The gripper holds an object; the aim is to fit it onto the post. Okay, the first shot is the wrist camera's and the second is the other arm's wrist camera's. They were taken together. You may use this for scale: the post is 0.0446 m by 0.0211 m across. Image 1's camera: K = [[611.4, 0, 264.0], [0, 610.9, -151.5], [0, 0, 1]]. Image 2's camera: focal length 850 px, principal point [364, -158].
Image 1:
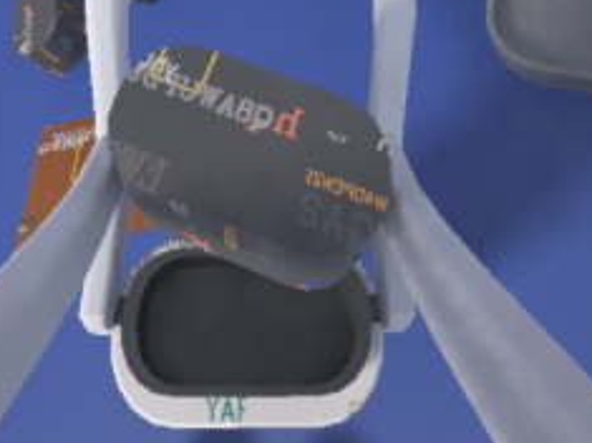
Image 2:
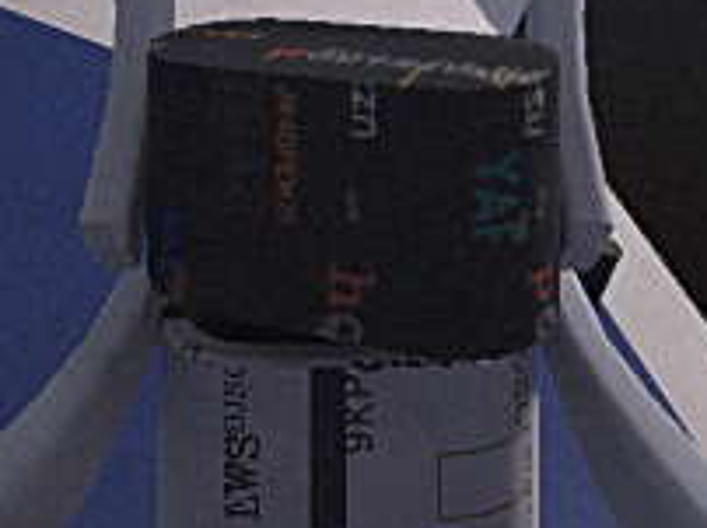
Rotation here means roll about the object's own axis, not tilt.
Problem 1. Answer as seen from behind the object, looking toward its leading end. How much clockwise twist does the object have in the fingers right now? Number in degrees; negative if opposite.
20
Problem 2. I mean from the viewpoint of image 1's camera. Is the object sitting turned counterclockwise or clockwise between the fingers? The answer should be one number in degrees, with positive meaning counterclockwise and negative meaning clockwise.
-20
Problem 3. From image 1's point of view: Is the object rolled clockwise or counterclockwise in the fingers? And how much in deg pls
20 degrees clockwise
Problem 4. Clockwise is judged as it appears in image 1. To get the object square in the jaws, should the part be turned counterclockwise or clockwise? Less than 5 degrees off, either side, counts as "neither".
Counterclockwise
